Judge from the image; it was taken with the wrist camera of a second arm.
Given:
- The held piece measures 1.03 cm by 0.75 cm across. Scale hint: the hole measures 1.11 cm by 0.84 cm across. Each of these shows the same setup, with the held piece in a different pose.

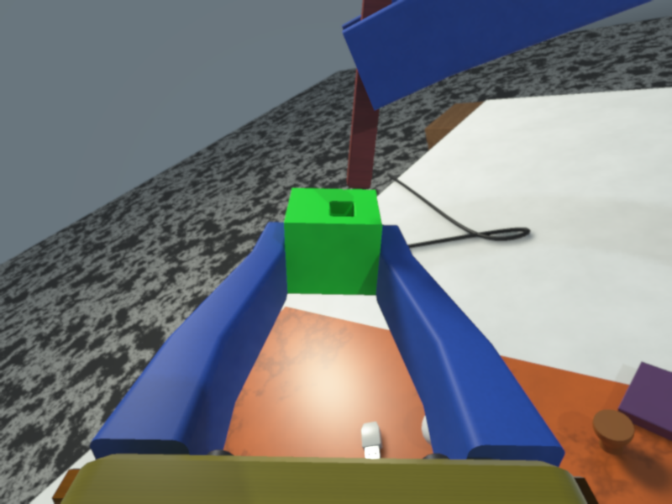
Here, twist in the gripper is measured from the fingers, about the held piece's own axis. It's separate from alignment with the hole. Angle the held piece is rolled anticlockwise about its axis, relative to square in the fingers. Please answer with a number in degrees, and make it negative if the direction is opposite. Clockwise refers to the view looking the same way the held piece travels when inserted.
0

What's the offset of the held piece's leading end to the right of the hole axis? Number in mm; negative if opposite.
+4.9

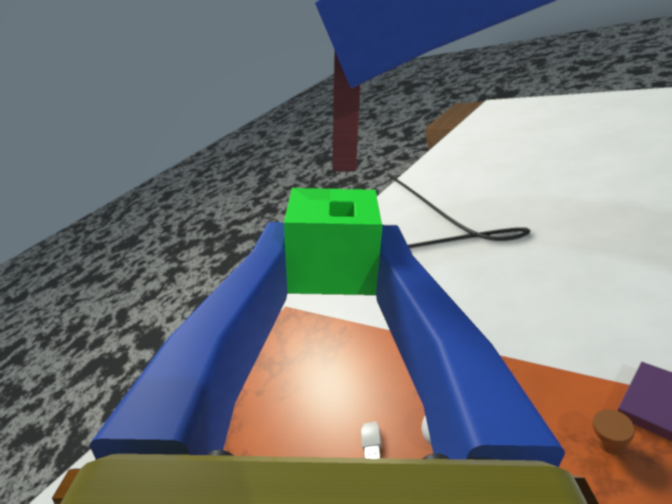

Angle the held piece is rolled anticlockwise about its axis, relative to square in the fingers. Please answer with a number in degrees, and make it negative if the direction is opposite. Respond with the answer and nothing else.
0

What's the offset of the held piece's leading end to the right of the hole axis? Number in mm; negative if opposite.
0.0
